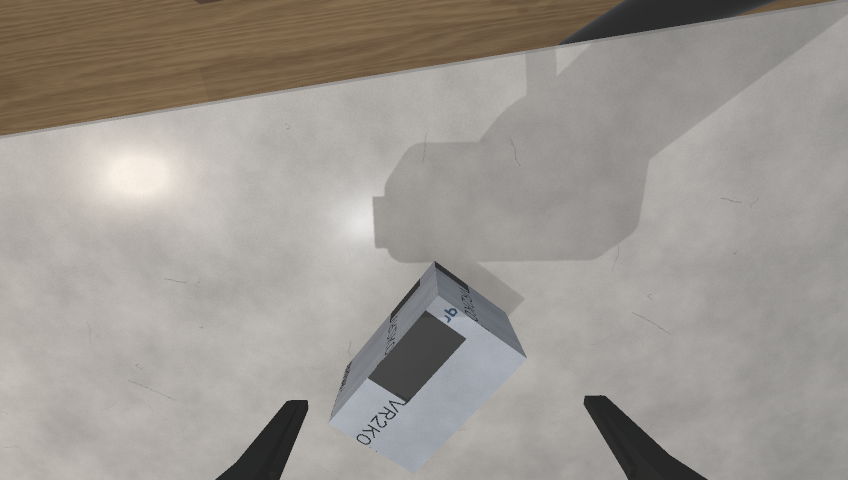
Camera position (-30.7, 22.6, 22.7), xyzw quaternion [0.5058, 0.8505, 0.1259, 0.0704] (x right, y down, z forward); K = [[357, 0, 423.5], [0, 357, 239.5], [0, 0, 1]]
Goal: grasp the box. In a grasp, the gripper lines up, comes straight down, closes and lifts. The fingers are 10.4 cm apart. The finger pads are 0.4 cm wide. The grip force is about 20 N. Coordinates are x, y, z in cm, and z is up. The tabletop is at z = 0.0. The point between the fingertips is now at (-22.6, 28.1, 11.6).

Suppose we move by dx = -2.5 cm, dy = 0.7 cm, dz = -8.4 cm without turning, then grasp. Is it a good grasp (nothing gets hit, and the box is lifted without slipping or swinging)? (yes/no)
no

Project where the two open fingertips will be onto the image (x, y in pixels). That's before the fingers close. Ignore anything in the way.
(379, 273) and (555, 271)

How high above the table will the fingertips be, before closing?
3.2 cm
